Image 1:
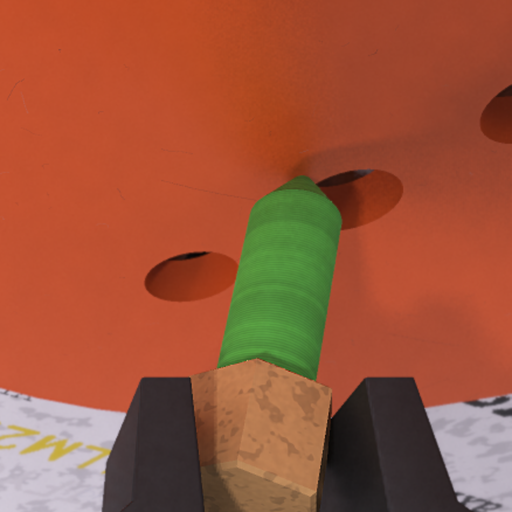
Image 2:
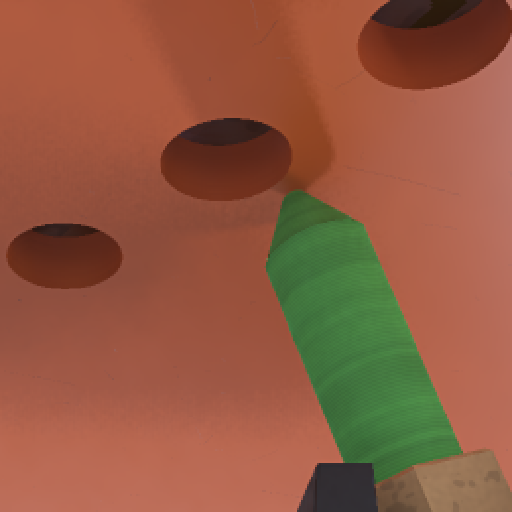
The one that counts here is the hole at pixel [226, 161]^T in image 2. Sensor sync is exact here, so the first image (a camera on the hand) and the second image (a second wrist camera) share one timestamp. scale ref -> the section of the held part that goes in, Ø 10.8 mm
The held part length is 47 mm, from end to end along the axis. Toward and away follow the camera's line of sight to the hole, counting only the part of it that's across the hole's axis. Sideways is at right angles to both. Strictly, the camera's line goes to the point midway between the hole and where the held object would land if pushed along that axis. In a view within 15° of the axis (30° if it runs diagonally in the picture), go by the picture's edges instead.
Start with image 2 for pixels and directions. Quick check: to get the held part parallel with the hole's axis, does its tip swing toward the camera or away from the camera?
away
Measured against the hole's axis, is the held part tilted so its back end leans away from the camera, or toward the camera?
away
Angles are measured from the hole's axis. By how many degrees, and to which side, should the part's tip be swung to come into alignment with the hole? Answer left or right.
17 degrees, right
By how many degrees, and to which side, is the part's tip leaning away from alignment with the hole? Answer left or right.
17 degrees, left
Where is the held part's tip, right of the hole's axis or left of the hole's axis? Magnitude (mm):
7 mm right
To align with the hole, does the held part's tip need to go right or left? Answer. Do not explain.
left
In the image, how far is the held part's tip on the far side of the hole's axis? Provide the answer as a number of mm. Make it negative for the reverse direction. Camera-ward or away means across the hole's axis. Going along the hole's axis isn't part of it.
6
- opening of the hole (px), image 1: [348, 201]
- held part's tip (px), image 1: [302, 182]
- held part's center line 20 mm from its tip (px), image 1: [278, 306]
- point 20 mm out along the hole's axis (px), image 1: [377, 336]
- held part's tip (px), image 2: [292, 196]
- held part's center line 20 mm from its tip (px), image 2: [362, 363]
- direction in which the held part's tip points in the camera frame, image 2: [-0.30, -0.91, 0.29]
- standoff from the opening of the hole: 1 mm
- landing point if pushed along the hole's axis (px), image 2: [292, 192]
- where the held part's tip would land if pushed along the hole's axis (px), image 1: [301, 178]
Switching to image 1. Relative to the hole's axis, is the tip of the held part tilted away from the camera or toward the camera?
away
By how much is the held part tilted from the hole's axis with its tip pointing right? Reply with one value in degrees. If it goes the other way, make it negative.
15
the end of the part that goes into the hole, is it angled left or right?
right
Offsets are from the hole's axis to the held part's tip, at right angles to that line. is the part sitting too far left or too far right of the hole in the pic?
too far left
